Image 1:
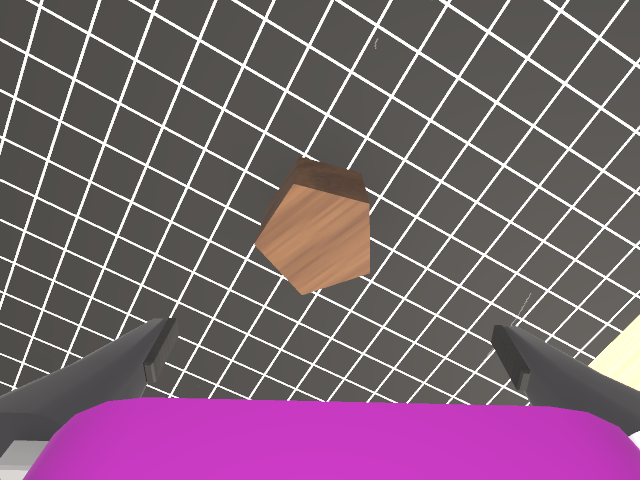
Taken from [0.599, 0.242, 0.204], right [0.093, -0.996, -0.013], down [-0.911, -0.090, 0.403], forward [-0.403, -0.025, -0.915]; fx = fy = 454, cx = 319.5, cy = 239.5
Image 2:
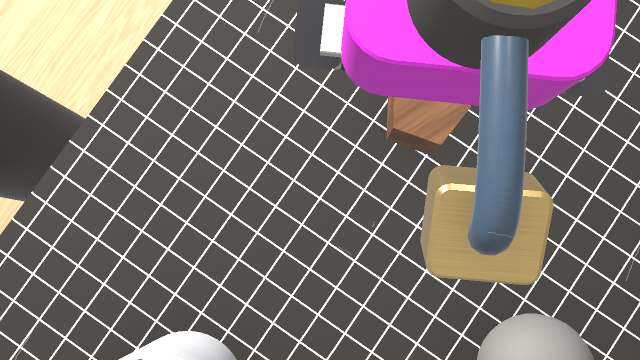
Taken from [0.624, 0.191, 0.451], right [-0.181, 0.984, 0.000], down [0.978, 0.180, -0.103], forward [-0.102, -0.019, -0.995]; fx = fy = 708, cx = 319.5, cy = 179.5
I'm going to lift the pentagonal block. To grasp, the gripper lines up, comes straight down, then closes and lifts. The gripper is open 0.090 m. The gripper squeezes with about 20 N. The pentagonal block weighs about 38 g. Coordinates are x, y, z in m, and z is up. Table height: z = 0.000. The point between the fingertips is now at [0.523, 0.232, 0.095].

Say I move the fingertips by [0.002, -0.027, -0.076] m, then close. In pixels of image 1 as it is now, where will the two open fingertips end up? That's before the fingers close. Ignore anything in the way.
[291, 229] and [495, 233]

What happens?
A finger hits the pentagonal block on the way in.
